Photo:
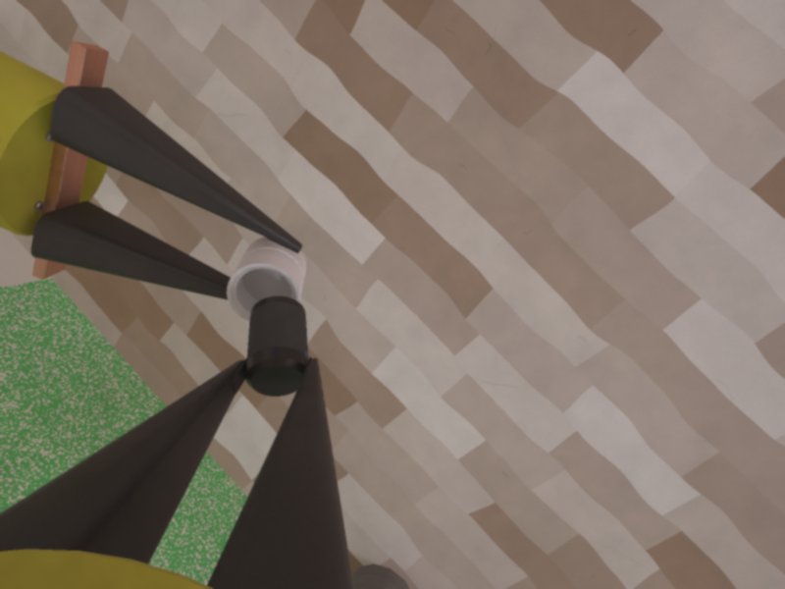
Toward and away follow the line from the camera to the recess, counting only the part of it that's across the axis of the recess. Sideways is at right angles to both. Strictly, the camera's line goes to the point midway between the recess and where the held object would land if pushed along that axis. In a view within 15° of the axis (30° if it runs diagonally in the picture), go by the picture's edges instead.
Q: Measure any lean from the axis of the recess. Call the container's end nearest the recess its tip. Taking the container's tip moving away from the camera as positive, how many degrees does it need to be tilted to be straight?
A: 12°

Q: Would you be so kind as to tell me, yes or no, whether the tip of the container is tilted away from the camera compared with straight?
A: No

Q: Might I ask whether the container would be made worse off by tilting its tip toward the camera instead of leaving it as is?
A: Yes

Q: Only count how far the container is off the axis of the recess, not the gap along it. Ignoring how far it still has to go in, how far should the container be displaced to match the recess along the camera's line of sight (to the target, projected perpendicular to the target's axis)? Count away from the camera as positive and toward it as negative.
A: -1.6 mm

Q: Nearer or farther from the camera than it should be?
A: farther

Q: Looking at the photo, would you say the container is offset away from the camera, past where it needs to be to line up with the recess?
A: Yes

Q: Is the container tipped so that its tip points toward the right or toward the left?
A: Its tip points toward the left.

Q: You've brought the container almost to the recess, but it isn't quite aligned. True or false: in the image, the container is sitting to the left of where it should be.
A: False
